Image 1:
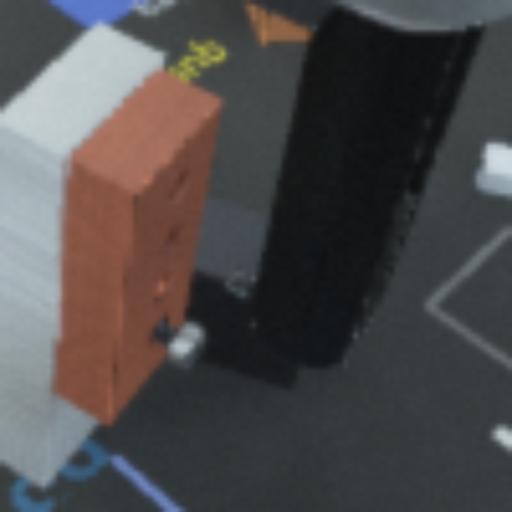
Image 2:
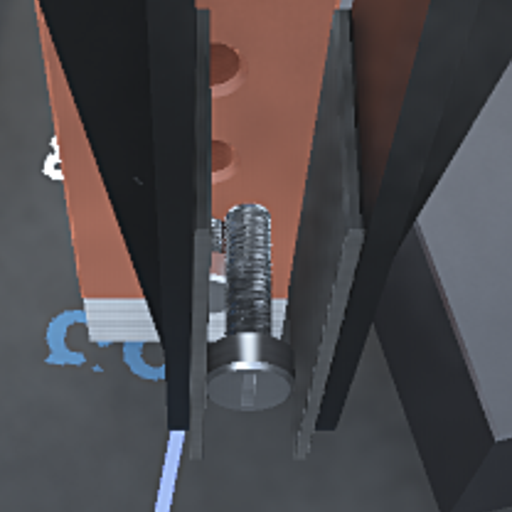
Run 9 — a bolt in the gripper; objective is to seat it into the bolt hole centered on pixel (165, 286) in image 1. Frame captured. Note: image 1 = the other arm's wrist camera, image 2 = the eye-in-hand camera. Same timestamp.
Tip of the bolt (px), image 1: [233, 279]
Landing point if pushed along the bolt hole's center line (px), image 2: [246, 120]
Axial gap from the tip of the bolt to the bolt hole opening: 12.5 mm
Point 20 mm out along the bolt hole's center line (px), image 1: [250, 333]
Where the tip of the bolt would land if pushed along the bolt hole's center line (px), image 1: [180, 250]
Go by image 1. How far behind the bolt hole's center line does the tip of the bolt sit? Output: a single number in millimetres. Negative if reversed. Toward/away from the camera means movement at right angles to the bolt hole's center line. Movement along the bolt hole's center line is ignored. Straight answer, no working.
-3.3
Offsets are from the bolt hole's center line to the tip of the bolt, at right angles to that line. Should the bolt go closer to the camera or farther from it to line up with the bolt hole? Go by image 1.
Farther
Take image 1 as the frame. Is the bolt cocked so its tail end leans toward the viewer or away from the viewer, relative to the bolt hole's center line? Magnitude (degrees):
3° toward
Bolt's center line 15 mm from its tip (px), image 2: [248, 335]
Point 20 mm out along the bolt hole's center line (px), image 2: [207, 312]
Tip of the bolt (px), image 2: [248, 216]
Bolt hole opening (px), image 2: [206, 162]
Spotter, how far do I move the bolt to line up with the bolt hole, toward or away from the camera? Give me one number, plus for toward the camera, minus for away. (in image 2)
-7.2 mm
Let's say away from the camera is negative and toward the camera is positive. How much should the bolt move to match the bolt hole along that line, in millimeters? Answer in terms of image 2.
-7.2 mm
